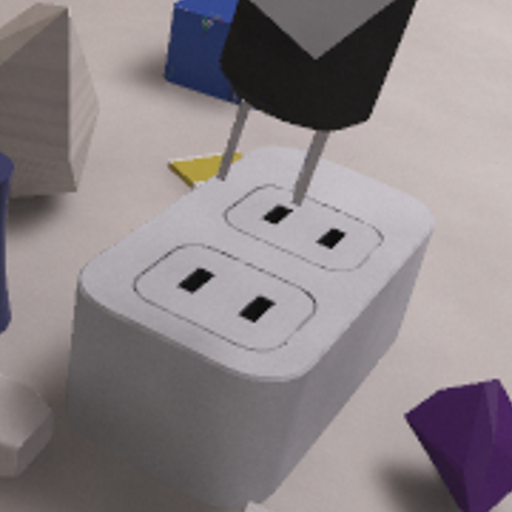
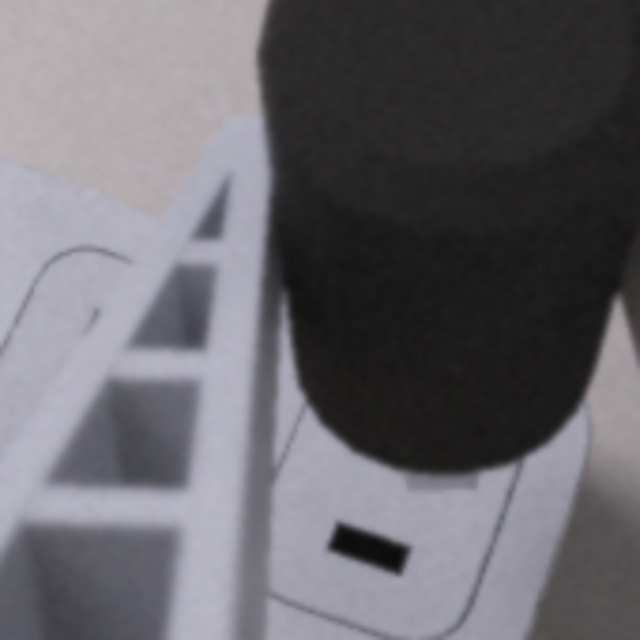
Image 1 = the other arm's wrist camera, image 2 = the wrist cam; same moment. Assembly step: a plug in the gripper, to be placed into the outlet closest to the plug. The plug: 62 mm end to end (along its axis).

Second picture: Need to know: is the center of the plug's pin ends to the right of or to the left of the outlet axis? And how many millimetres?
4.1 mm right

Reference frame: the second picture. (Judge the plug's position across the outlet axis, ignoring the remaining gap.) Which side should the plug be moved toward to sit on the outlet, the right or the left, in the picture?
left

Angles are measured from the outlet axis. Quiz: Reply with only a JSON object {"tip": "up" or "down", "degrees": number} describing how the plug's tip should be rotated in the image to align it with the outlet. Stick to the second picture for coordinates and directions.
{"tip": "up", "degrees": 7}

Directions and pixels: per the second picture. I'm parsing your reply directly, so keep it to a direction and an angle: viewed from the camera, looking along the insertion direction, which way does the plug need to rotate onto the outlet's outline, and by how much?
clockwise 22°

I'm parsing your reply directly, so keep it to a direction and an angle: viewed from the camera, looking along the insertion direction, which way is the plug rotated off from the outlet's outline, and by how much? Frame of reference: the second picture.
counterclockwise 22°

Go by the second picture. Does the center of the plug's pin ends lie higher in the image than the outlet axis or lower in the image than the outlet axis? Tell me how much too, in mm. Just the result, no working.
2.0 mm higher

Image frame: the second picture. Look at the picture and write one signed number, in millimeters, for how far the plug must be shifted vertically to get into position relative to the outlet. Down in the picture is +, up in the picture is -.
+2.0 mm
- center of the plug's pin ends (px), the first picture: (259, 184)
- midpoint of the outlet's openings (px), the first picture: (226, 294)
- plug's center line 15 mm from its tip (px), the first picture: (288, 105)
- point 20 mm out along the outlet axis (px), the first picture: (245, 198)
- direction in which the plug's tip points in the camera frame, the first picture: [-0.21, 0.70, 0.68]
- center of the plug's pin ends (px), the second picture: (437, 420)
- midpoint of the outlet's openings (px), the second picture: (390, 494)
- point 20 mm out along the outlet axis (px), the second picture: (391, 453)
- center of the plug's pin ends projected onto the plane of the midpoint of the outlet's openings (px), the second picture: (429, 476)
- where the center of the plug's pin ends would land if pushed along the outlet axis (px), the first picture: (233, 309)

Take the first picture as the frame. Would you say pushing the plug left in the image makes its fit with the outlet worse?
No

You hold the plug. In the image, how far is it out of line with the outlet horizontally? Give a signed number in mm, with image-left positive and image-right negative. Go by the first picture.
-1.8 mm
